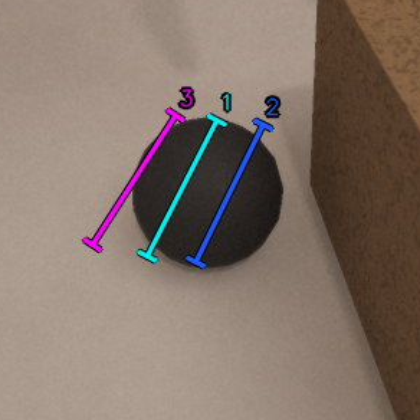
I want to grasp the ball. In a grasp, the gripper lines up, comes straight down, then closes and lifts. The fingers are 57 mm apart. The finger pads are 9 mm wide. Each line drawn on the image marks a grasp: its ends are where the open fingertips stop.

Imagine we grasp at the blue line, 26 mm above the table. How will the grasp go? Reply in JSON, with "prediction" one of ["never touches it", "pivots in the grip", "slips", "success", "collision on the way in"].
{"prediction": "success"}
